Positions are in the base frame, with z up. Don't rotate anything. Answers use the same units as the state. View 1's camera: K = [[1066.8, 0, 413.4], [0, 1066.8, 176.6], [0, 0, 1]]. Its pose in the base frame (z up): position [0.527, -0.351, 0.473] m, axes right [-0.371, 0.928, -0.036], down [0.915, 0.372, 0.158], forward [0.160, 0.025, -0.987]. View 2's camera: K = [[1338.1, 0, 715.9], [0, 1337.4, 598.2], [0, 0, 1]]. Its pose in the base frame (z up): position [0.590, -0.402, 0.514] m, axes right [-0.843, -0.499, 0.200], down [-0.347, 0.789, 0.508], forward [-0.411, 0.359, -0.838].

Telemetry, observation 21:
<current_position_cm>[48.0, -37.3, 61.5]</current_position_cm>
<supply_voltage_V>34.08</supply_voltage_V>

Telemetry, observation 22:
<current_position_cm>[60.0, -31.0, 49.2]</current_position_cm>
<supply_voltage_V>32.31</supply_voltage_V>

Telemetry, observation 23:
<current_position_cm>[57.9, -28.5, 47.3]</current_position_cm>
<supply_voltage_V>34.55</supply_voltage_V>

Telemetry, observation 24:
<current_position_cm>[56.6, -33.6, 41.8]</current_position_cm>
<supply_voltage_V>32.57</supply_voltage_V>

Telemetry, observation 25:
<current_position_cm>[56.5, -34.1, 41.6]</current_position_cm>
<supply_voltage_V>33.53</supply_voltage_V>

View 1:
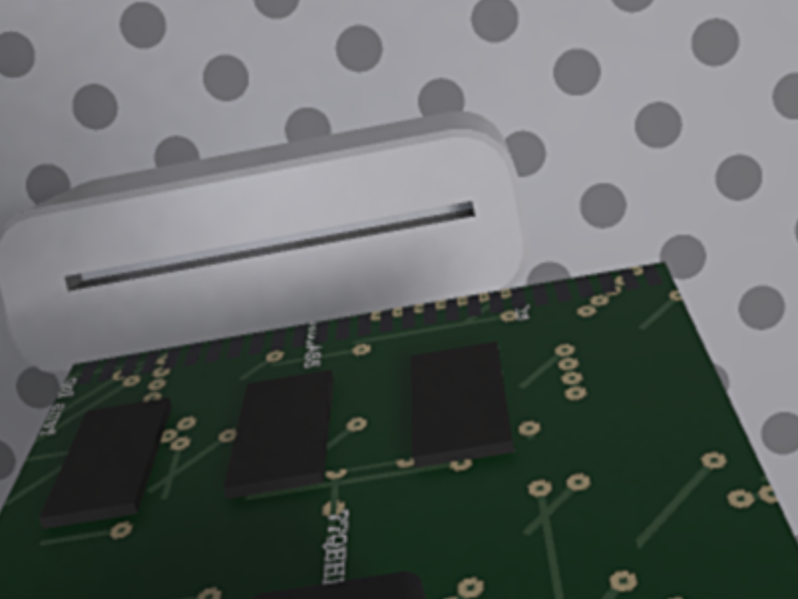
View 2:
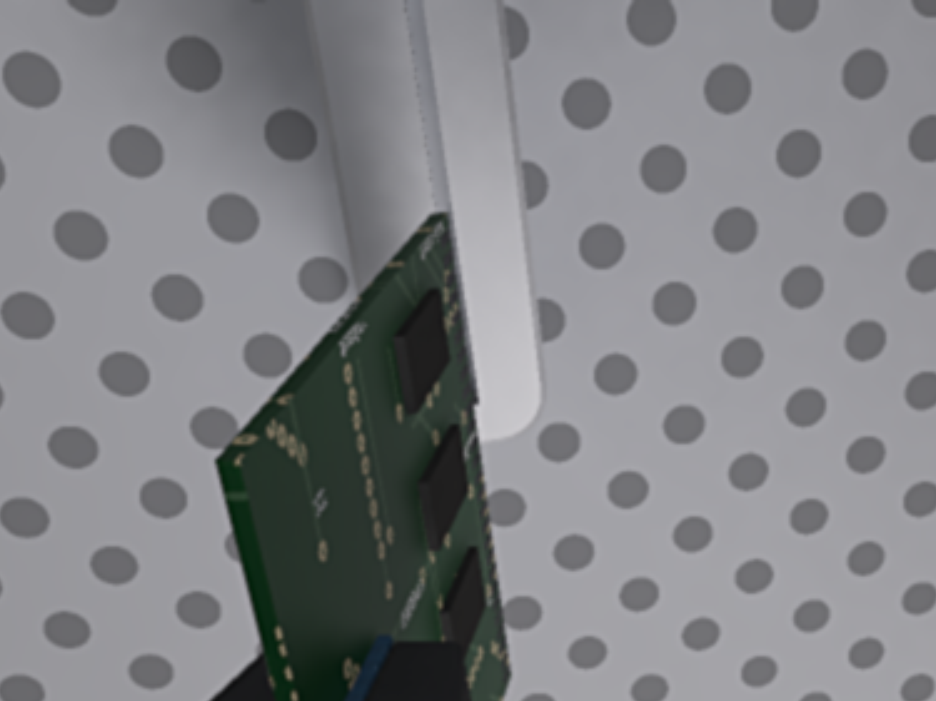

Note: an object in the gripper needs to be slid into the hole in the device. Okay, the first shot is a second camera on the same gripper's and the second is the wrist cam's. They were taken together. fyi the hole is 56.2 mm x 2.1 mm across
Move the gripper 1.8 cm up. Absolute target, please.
[56.5, -34.1, 43.4]
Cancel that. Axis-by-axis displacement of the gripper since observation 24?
[-0.1, -0.5, -0.2]
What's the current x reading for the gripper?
56.5 cm
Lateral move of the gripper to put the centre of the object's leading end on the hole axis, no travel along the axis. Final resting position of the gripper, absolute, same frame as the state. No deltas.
[57.4, -35.5, 41.6]
